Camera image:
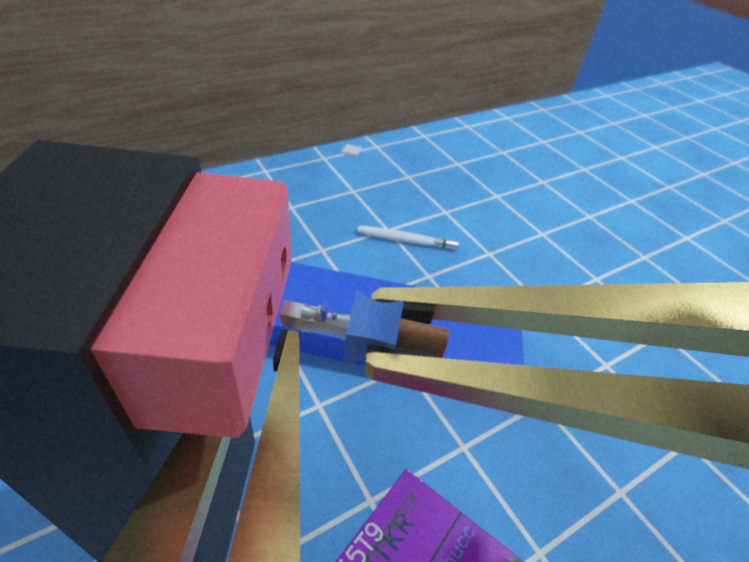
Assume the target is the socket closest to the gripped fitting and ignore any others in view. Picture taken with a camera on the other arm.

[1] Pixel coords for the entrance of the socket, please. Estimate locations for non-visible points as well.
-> x=269, y=310
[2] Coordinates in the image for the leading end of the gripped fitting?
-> x=282, y=313
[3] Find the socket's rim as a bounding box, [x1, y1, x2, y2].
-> [266, 291, 272, 329]
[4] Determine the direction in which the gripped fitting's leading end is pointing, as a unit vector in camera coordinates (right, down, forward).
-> [-0.98, -0.21, 0.02]
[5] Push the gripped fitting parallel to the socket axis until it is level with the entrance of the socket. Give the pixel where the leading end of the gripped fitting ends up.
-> x=270, y=311
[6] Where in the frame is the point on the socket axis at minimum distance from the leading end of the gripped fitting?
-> x=281, y=312
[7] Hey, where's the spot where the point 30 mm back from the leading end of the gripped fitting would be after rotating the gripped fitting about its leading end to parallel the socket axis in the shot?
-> x=406, y=325
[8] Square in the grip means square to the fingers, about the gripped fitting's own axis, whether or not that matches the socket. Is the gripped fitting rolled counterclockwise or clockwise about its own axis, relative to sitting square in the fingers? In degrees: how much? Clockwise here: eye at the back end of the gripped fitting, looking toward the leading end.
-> Counterclockwise, 16 deg
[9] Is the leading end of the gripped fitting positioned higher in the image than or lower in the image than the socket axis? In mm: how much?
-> 0 mm
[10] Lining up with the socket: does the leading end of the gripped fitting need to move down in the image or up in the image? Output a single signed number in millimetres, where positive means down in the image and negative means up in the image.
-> 0
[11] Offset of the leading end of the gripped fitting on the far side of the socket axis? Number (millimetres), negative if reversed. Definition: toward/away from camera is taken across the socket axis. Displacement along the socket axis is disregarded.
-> 1
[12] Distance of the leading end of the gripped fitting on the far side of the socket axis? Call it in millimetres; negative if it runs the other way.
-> 1
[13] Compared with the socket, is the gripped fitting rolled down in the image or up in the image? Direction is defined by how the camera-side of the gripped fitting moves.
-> Down
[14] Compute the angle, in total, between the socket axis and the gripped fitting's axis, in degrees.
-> 7 deg
